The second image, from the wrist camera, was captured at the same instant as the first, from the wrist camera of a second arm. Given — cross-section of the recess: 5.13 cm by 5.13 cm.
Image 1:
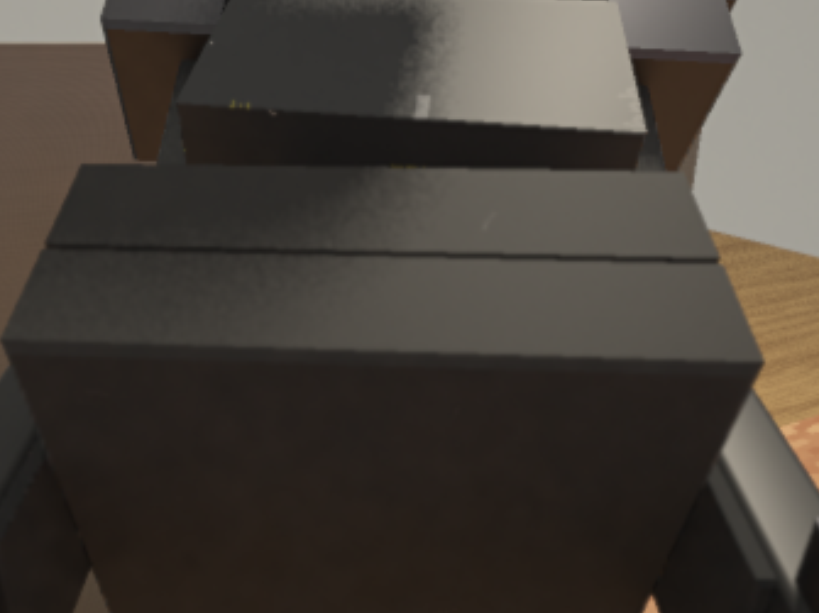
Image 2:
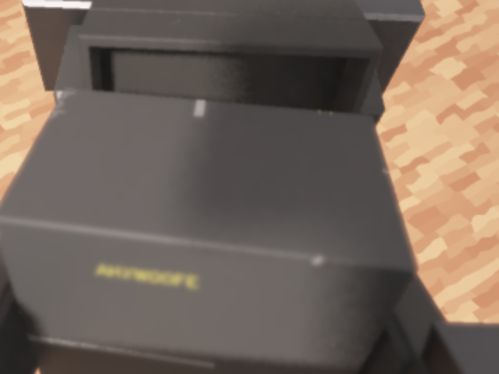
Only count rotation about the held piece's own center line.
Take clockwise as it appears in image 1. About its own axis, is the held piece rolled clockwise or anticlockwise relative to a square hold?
Anticlockwise

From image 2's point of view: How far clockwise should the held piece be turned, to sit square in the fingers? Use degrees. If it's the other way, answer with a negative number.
-3
